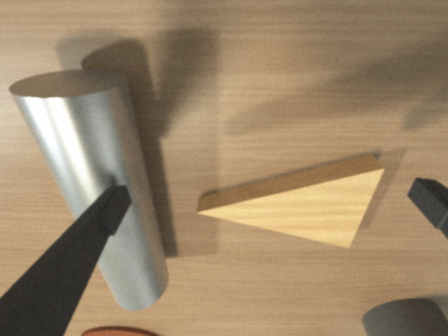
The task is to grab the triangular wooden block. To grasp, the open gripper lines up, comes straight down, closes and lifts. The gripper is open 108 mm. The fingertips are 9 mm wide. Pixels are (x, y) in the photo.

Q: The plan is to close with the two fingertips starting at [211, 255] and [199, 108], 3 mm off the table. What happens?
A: It's held firmly, and lifts cleanly.
